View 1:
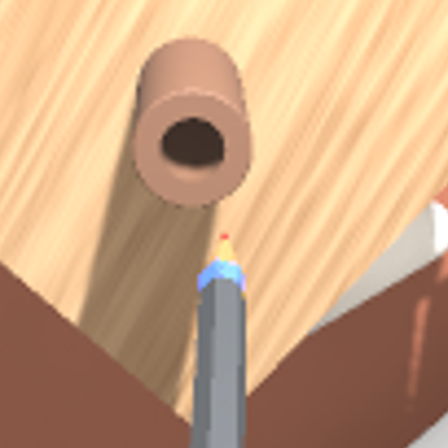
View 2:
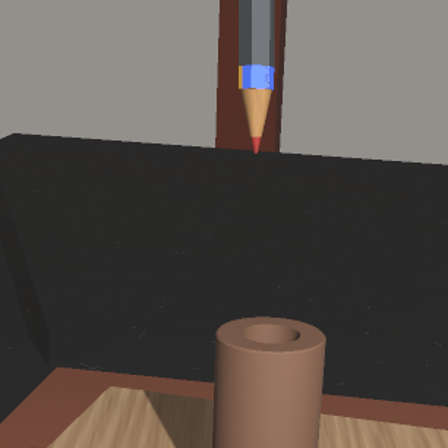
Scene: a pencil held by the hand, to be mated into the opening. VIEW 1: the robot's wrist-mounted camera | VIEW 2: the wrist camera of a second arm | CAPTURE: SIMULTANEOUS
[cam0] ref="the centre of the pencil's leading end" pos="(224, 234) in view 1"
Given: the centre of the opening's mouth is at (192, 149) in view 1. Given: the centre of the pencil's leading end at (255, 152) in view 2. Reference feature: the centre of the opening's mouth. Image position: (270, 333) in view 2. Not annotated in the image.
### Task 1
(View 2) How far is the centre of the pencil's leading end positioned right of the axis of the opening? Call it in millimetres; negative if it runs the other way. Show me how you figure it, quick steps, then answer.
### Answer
Leading end at (255, 152), opening at (270, 333)
Gap along the axis ≈ 37.4 mm
Pushed straight in, it lands at (248, 333)
Its miss has a component of 22.8 px left
Scale that way ≈ 4.81 px/mm
Offset = 22.8 / 4.81 = 4.7 mm
=> -4.7

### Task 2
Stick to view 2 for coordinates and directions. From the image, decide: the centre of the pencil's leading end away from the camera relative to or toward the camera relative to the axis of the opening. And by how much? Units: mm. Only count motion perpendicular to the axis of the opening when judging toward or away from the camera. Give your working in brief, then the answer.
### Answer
View 2: leading end at (255, 152), opening at (270, 333)
View 1: leading end at (224, 234), opening at (192, 149)
Let g be the gap along the axis, d the offset away from view 2's camera, and s the offset to the right in view 2
s ≈ -4.7 mm
In view 2 it looks 35.1 mm out along the axis: 0.95 g + 0.32 d = 35.1
In view 1 it looks 13.6 mm out along the axis: 0.32 g + 0.8 d - 0.51 s = 13.6
Solving: g = 37.2 mm, d = -0.9 mm
=> toward, 0.9 mm

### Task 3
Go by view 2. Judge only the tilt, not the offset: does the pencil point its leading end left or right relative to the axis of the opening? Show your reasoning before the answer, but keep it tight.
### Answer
Leading end at (255, 152)
20 mm back along its center line: (256, 46)
If it were straight, that would be at (260, 45)
The difference has a component of 4.1 px left
At about 5.27 px/mm, that's 4.1 / 5.27 = 0.8 mm
Its tail end leans asin(0.8 / 20) = 2° that way, so its leading end points right
=> right

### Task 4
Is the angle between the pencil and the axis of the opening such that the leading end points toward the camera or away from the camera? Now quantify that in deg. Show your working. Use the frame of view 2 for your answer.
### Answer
If it were straight, the pencil would be seen about 81° from end-on
It's seen about 92° from end-on
Its tail end leans 92 - 81 = 11° away from the camera, so its leading end points toward the camera
=> toward, 11°

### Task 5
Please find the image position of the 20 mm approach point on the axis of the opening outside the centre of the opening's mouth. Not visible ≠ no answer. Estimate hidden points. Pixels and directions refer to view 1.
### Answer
(194, 187)

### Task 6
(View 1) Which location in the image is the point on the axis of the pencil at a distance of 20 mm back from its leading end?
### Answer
(222, 311)

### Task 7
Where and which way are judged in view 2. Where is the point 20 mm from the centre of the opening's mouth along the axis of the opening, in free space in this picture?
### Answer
(275, 239)

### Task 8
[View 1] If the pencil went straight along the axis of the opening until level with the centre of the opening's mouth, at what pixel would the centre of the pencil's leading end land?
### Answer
(216, 157)
